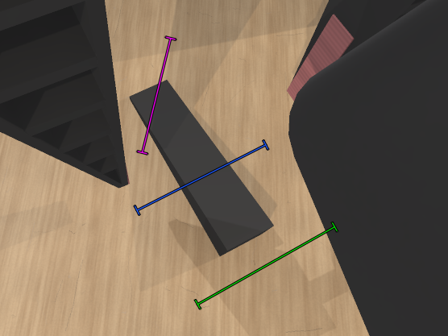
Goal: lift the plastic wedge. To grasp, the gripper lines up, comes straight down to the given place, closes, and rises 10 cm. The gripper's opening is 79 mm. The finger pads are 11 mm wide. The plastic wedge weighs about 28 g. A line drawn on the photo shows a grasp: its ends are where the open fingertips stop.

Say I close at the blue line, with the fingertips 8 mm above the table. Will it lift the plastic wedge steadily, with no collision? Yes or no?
Yes
